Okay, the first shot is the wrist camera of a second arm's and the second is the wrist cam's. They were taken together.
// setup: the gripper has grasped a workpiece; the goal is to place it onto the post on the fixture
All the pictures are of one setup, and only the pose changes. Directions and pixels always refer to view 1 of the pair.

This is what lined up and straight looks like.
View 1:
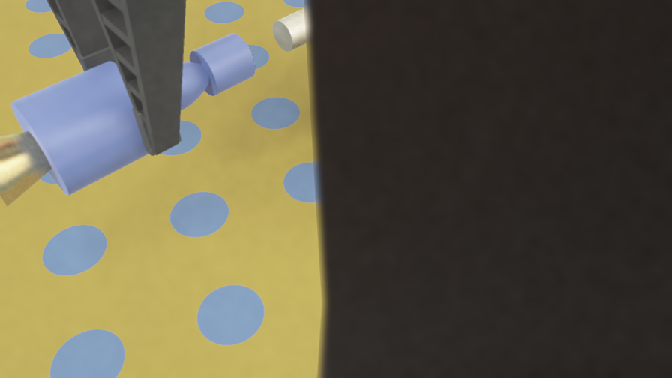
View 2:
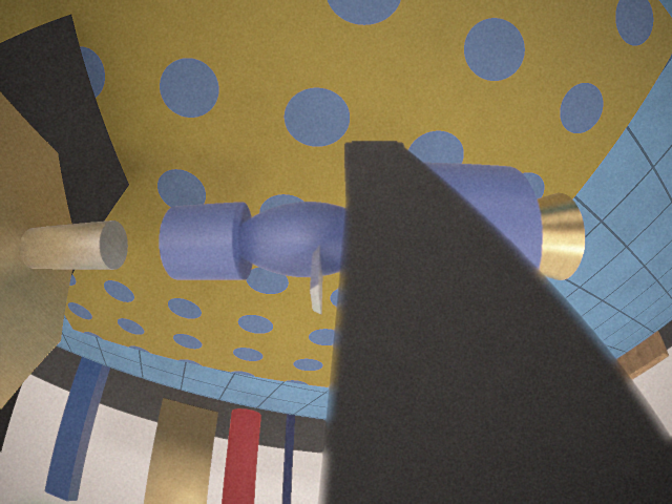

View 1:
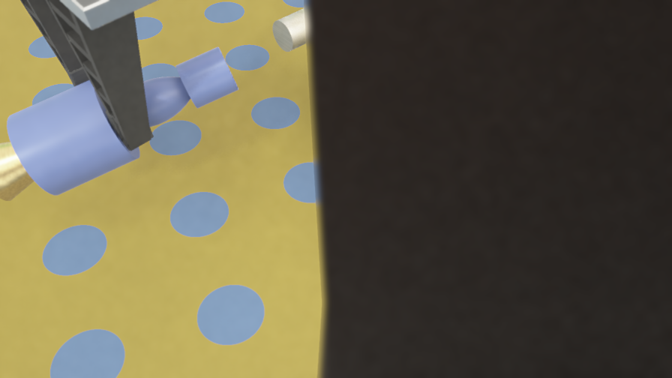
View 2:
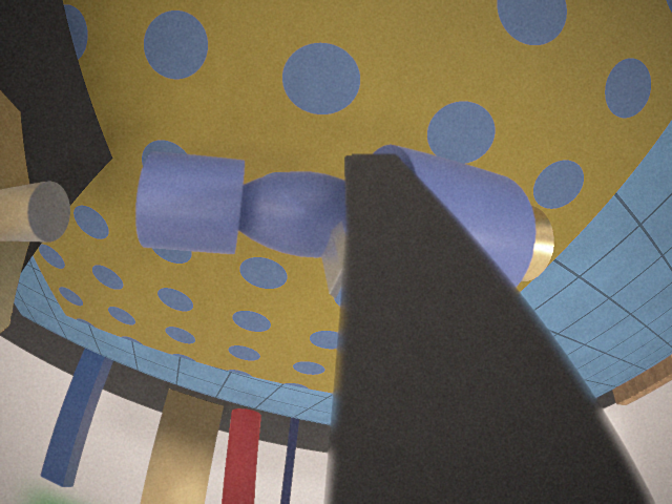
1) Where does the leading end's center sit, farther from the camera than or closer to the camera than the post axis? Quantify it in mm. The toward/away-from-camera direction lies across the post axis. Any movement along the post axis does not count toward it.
Farther, 4 mm
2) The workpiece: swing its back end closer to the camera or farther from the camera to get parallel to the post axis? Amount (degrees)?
Closer, 24 degrees
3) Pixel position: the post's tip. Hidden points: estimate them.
[282, 36]
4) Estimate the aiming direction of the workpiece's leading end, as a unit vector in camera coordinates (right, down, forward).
[0.90, -0.43, 0.08]

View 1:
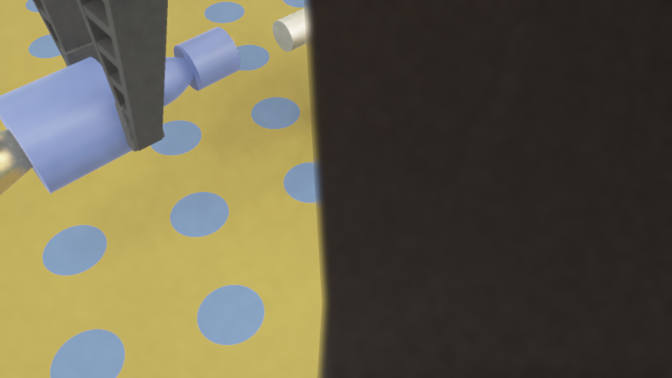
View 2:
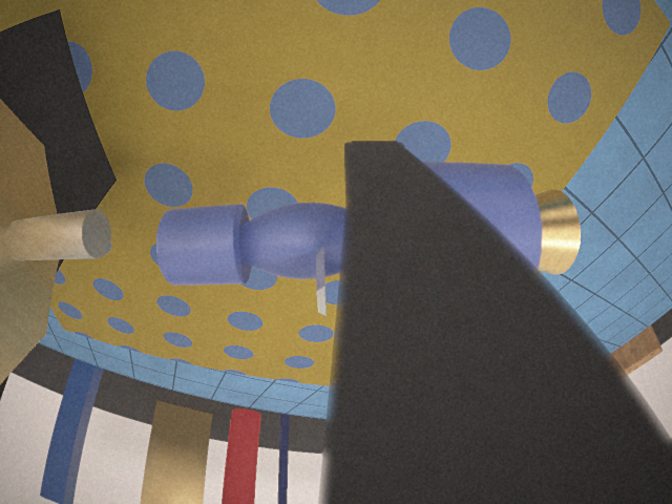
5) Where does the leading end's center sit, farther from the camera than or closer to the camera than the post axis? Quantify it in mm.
0 mm
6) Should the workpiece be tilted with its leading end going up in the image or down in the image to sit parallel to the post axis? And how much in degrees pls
Down, 1 degree
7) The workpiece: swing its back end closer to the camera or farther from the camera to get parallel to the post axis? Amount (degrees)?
Closer, 2 degrees
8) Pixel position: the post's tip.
[282, 36]
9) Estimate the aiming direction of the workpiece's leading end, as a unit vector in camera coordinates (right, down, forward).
[0.75, -0.50, 0.43]

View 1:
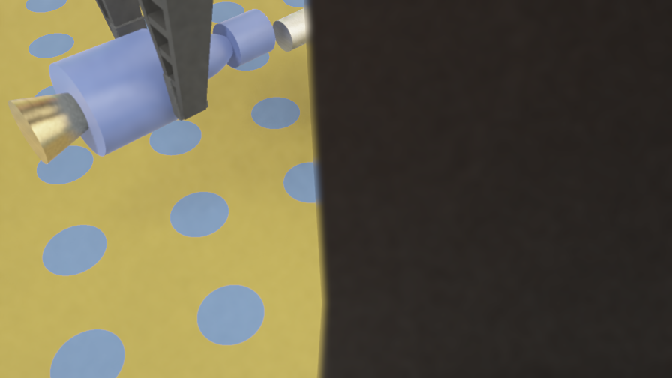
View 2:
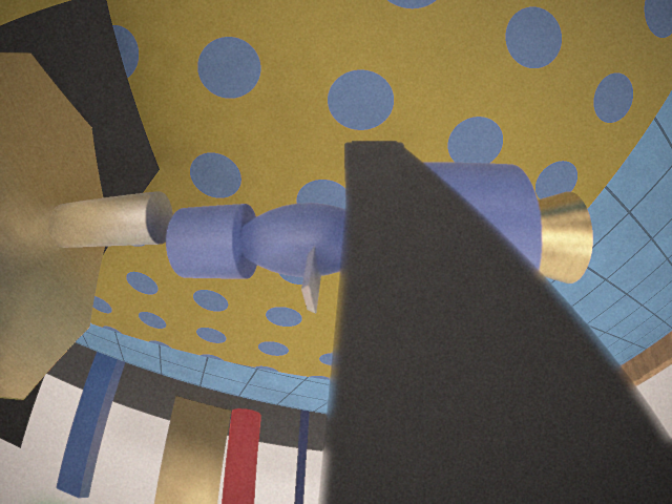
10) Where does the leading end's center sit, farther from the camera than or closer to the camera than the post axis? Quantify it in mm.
Farther, 7 mm
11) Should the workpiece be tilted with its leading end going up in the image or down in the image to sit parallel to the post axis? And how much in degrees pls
Up, 1 degree
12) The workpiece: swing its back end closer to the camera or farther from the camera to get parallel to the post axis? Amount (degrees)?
Farther, 4 degrees
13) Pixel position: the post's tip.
[282, 36]
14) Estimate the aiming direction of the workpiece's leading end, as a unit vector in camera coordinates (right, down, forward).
[0.71, -0.48, 0.51]

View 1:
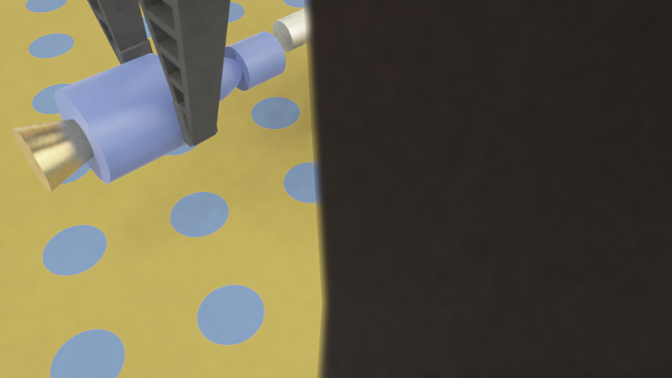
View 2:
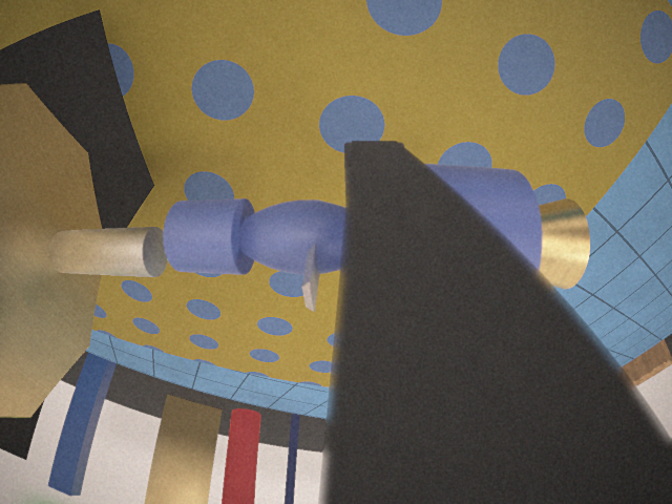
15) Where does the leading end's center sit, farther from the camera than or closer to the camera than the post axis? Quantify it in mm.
0 mm
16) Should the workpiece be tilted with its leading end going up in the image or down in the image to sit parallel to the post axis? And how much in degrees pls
Up, 1 degree
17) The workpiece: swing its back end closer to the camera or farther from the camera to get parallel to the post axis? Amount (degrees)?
Farther, 3 degrees
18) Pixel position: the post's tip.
[282, 36]
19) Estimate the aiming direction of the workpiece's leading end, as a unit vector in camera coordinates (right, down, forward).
[0.73, -0.47, 0.50]

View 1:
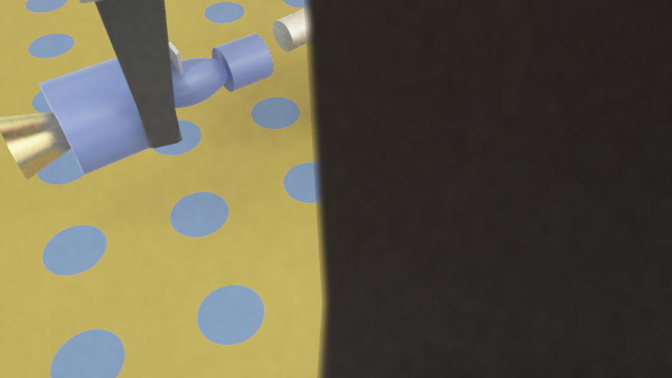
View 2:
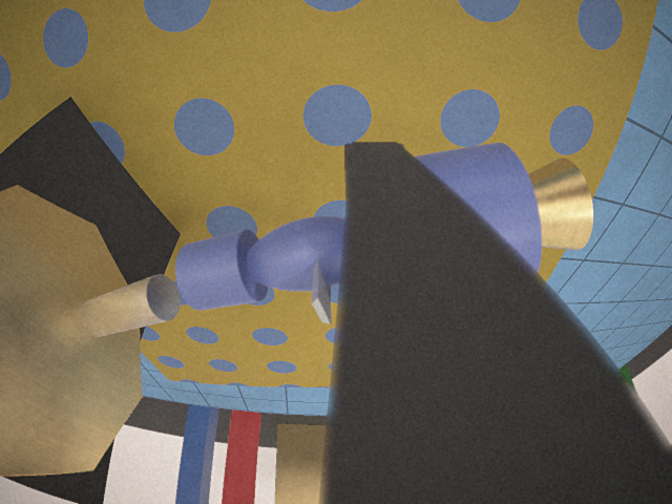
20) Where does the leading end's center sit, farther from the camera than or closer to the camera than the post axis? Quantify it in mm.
Farther, 3 mm
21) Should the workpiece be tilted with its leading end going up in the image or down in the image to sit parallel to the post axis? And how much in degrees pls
Up, 4 degrees
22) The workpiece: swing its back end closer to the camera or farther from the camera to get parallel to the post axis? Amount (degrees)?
Closer, 6 degrees
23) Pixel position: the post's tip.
[282, 36]
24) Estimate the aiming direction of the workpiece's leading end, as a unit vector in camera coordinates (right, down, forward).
[0.82, -0.42, 0.39]
